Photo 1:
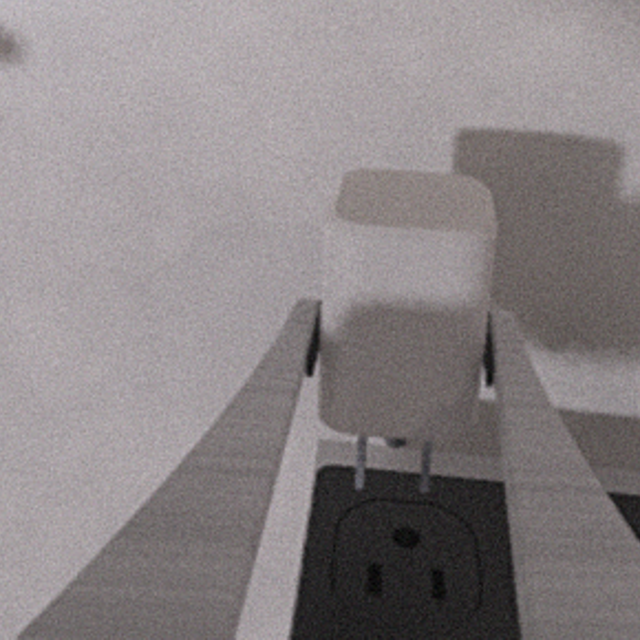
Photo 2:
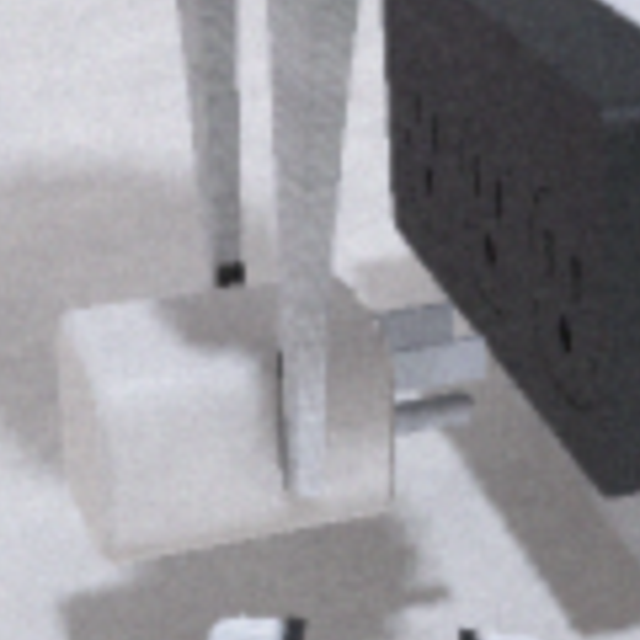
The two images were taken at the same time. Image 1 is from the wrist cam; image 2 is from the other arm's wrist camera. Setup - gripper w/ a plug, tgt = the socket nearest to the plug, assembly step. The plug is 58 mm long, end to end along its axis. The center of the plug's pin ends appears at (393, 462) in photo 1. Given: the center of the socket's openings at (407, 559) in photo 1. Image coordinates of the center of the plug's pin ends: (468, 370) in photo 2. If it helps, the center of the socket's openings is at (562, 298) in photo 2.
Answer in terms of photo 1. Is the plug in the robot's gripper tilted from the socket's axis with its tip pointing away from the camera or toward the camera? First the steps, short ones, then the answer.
If it were straight, the plug would be seen about 52° from end-on
It's seen about 50° from end-on
Its rear end leans 52 - 50 = 2° toward the camera, so its tip points away from the camera
Answer: away

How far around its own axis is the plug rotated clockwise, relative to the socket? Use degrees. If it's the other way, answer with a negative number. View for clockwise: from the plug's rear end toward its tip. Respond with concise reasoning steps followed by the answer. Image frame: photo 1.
Across its tip, its midline runs from (358, 460) to (428, 463)
Matched to the socket, that would run from (358, 461) to (428, 462)
So it's rolled about 2° clockwise
Answer: 2

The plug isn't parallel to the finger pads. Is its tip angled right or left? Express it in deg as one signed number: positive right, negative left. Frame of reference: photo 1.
0

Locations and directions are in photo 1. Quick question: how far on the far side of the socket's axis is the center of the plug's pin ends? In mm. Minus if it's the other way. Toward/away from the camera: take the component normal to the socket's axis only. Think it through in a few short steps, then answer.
Photo 1: tip at (393, 462), socket at (407, 559)
Photo 2: tip at (468, 370), socket at (562, 298)
Let g be the gap along the axis, d the offset away from photo 1's camera, and s the offset to the right in photo 1
s ≈ -6.1 mm
In photo 1 it looks 16.3 mm out along the axis: 0.73 g + 0.68 d + 0.02 s = 16.3
In photo 2 it looks 8.4 mm across the axis (down is positive): 0.86 d - 0.51 s = 8.4
Solving: g = 16.8 mm, d = 6.2 mm
Answer: 6.2
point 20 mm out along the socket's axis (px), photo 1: (422, 474)
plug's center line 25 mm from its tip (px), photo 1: (401, 353)
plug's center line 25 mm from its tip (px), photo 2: (306, 398)
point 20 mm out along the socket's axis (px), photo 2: (435, 317)
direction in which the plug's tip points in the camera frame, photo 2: [0.92, -0.11, 0.37]
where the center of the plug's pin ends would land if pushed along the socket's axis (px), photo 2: (574, 353)
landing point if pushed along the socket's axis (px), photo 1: (381, 530)
